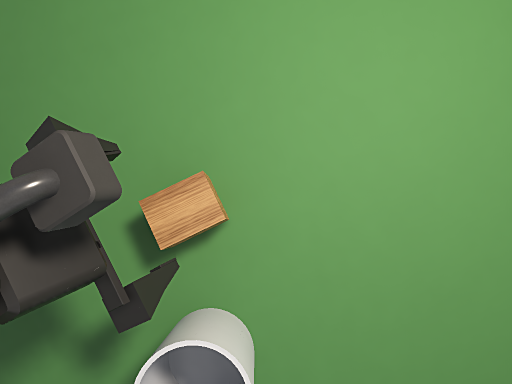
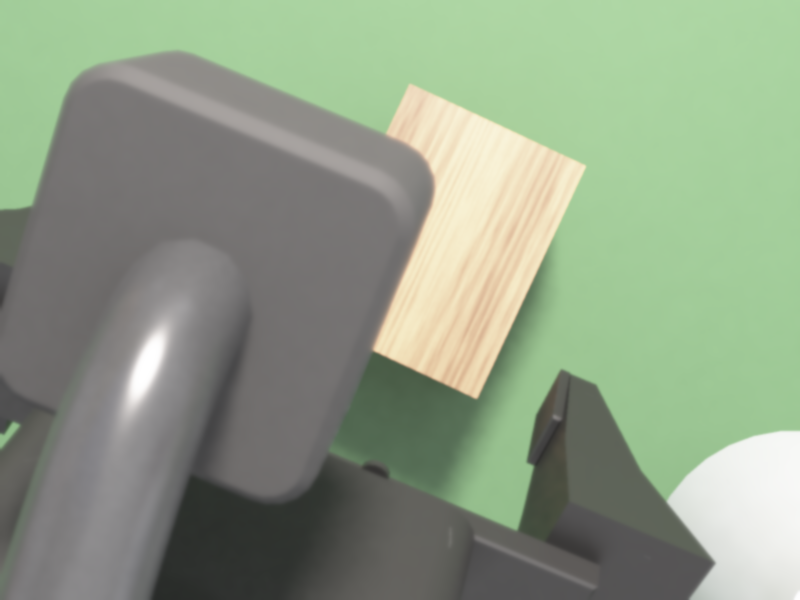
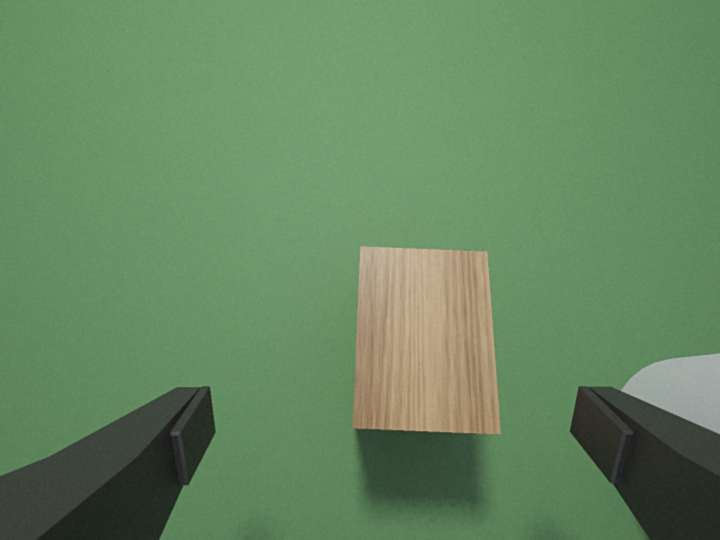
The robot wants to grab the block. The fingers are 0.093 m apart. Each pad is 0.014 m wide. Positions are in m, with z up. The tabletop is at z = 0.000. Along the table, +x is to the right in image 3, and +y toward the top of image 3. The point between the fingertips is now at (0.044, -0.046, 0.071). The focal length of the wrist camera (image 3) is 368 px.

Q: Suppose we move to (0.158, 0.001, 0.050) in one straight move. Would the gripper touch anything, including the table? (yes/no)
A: yes
